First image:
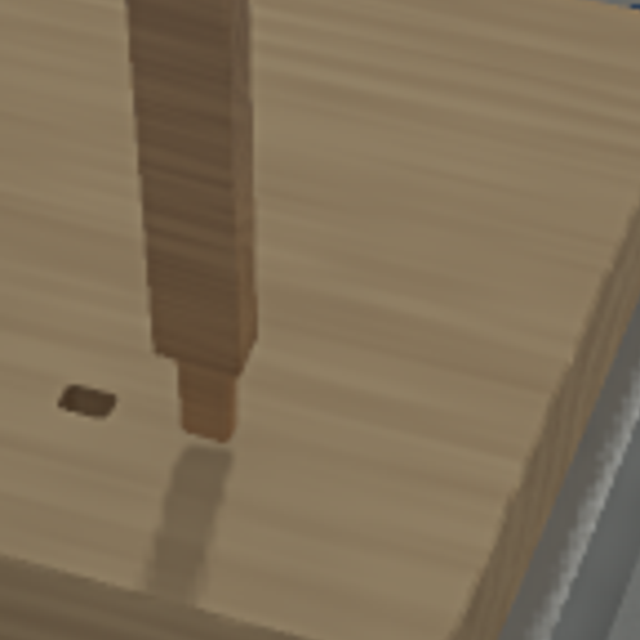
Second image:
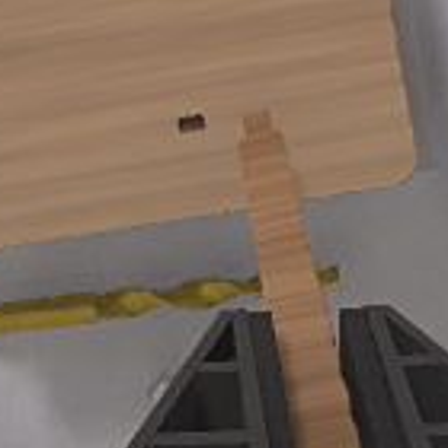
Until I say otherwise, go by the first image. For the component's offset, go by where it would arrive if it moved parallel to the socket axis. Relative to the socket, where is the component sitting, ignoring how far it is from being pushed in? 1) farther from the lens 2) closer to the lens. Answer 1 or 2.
2
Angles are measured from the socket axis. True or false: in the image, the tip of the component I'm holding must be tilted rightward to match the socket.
True
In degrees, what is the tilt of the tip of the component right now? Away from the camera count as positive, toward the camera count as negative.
+7°
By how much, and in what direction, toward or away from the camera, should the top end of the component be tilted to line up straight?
7° away from the camera
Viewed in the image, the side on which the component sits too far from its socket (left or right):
Right
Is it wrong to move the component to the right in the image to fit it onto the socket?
Yes
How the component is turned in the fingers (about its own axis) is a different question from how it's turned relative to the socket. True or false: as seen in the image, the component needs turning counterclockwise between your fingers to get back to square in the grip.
False
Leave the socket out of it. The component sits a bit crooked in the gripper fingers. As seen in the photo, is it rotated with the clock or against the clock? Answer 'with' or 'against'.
against
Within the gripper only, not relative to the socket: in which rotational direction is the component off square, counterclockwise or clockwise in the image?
Counterclockwise
